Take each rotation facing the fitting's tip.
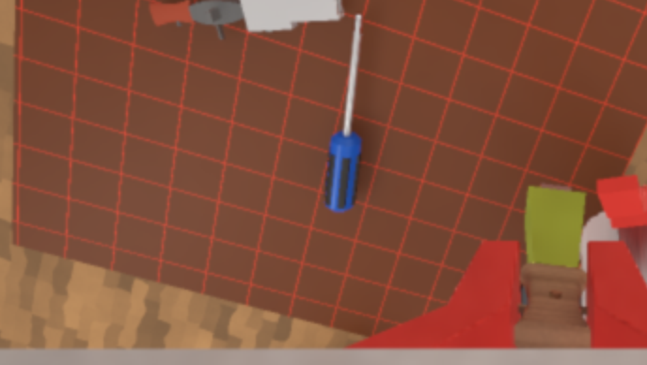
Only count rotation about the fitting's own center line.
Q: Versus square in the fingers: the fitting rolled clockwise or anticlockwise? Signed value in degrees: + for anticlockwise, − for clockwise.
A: 7
